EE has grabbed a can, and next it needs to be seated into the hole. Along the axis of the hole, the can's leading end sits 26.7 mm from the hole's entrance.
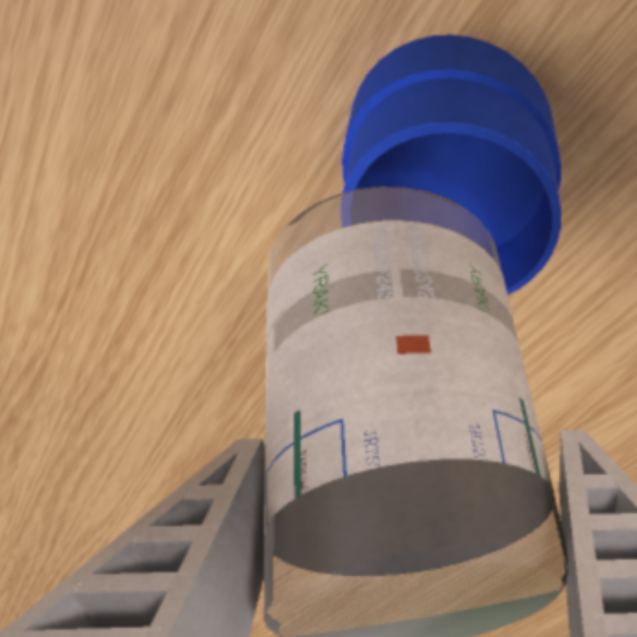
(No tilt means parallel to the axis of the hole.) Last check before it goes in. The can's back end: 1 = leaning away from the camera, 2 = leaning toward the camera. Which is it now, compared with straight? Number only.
1
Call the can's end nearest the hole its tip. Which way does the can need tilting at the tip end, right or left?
Right
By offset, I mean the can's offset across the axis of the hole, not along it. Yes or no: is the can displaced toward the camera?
Yes
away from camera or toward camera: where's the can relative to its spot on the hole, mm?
toward camera, 7 mm
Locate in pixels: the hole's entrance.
(452, 226)
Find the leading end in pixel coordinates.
(386, 269)
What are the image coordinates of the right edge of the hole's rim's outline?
(550, 236)
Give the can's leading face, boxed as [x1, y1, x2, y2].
[279, 188, 487, 332]
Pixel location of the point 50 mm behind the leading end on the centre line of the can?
(411, 484)
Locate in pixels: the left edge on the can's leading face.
(279, 272)
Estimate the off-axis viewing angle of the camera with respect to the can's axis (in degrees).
47 degrees
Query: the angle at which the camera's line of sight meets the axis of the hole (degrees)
36 degrees
